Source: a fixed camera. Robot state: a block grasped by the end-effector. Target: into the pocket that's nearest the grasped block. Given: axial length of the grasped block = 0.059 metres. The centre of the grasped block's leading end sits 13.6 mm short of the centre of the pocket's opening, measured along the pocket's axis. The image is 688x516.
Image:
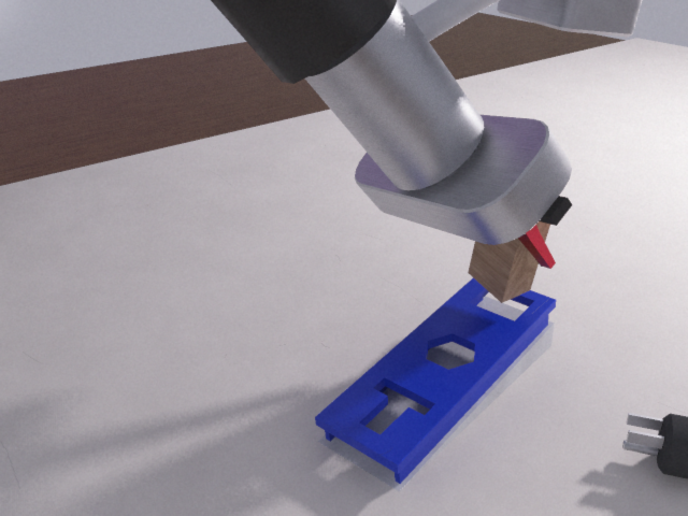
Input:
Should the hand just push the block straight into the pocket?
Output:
No. Tilt the block's back end 9 degrees left and 5 degrees farther from the camera, pivoting on its tip. Twist it 17 degrees counterclockwise, as seen from its back end. Shift the block 0.22 cm right and 0.05 cm closer to the camera. Then slide it straight in.
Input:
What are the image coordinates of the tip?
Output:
x=498, y=281
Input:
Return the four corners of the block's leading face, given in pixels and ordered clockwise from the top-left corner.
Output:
x=467, y=273, x=496, y=261, x=530, y=290, x=501, y=303
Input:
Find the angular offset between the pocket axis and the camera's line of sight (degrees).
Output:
53 degrees
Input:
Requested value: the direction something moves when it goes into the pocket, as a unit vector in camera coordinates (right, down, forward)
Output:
[0.08, 0.83, 0.55]
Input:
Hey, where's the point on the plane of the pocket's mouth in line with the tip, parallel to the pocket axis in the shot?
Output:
x=497, y=301
